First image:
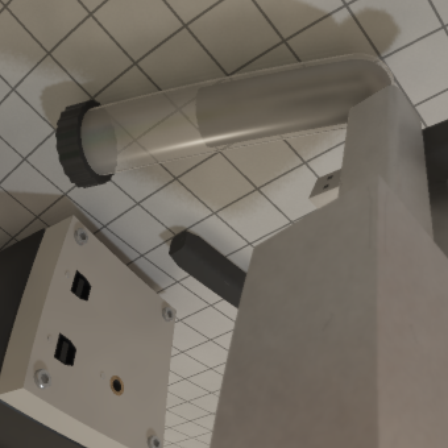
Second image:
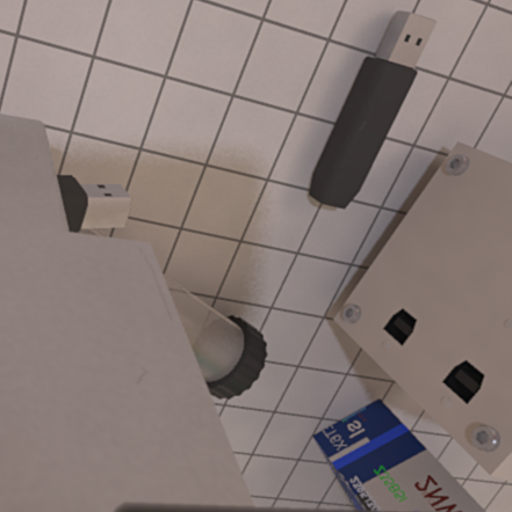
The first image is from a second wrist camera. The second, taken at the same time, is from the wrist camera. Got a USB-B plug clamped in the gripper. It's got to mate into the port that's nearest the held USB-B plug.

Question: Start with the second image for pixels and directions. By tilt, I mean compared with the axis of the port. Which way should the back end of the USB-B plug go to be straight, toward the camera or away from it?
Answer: Away from the camera, by 11°.
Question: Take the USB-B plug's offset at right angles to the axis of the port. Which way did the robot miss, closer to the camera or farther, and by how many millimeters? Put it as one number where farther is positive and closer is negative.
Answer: +1.4 mm
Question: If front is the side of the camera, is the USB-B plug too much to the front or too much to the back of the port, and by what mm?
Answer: Too much to the back, 1.4 mm.
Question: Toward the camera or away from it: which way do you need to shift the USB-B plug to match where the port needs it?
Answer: Toward
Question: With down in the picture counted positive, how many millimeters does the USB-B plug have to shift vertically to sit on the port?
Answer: 3.7 mm
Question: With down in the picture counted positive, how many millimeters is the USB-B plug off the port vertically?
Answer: -3.7 mm
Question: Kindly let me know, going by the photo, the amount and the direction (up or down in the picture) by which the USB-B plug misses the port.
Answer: Up, 3.7 mm
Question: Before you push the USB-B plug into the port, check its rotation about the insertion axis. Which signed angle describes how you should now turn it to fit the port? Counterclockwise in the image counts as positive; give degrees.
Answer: +9°
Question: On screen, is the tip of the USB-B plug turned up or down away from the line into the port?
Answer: up
